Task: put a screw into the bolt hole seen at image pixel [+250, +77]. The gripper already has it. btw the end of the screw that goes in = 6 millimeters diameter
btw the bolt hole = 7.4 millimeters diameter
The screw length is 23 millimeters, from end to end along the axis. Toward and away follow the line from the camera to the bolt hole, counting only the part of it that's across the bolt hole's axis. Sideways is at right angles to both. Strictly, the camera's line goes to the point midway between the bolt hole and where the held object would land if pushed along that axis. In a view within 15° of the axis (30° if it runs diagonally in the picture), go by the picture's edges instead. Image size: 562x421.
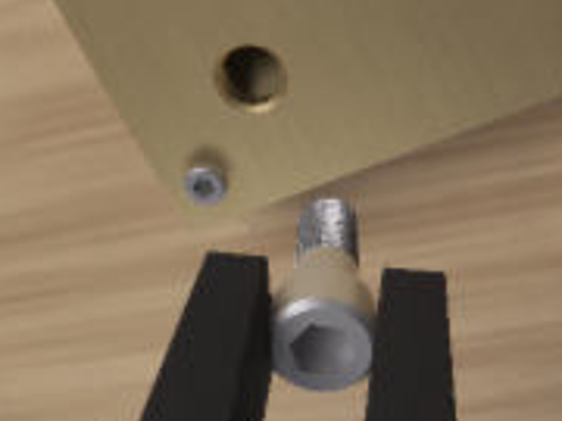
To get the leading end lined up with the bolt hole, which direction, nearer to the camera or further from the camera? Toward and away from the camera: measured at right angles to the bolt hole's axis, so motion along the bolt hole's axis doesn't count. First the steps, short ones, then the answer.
Leading end at (328, 223), bolt hole at (250, 77)
Gap along the axis ≈ 18.7 mm
Pushed straight in, it lands at (351, 138)
Its miss has a component of 20.6 px further from the camera
Scale that way ≈ 7.94 px/mm
Offset = 20.6 / 7.94 = 2.6 mm
Answer: Nearer

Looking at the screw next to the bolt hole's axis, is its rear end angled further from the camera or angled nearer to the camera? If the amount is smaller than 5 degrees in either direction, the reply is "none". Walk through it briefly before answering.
Leading end at (328, 223)
20 mm back along its center line: (322, 332)
If it were straight, that would be at (297, 347)
The difference has a component of 21.7 px nearer to the camera
At about 9.47 px/mm, that's 21.7 / 9.47 = 2.3 mm
Its rear end leans asin(2.3 / 20) = 7° that way, so its leading end points further from the camera
Answer: Nearer

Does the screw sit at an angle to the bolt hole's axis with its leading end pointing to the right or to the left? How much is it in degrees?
4 degrees left

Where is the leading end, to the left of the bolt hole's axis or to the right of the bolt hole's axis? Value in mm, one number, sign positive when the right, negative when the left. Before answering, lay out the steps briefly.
Leading end at (328, 223), bolt hole at (250, 77)
Gap along the axis ≈ 18.7 mm
Pushed straight in, it lands at (351, 138)
Its miss has a component of 116.4 px to the right
Scale that way ≈ 8.87 px/mm
Offset = 116.4 / 8.87 = 13.1 mm
Answer: 13.1

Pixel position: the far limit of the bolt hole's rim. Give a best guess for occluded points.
(240, 105)

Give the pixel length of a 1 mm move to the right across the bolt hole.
8.9

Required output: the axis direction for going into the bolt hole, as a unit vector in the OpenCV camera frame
[0.01, -0.48, 0.88]

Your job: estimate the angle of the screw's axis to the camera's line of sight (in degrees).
27

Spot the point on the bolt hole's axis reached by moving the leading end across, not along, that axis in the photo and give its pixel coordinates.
(211, 155)

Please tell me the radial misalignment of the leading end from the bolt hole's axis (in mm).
13.4
